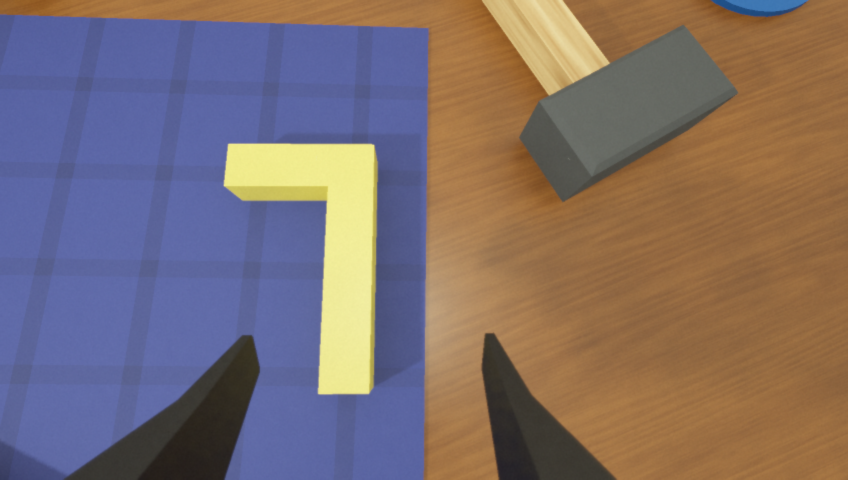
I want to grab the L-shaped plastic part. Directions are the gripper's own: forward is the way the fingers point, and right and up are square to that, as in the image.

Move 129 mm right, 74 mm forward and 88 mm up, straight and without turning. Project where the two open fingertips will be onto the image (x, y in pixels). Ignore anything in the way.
(642, 18) and (819, 21)

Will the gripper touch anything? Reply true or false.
false

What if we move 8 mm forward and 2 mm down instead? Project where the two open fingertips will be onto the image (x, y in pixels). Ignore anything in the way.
(266, 340) and (478, 338)

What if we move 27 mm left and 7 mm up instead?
(152, 332) and (389, 330)

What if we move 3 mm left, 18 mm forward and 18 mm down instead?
(274, 356) and (463, 354)

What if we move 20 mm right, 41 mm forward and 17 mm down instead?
(347, 311) and (512, 310)

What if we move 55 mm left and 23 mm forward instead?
(111, 306) and (310, 305)

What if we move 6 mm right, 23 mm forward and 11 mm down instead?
(302, 329) and (488, 327)

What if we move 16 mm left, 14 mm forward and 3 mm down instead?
(222, 328) and (427, 327)
